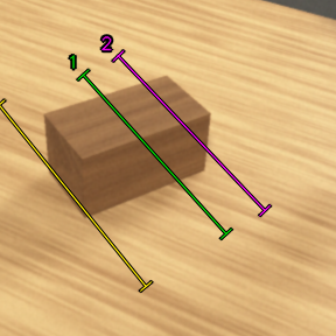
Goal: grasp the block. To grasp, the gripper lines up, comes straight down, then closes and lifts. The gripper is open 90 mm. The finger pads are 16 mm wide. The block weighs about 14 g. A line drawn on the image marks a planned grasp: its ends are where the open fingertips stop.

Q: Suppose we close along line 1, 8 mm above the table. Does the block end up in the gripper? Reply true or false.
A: true
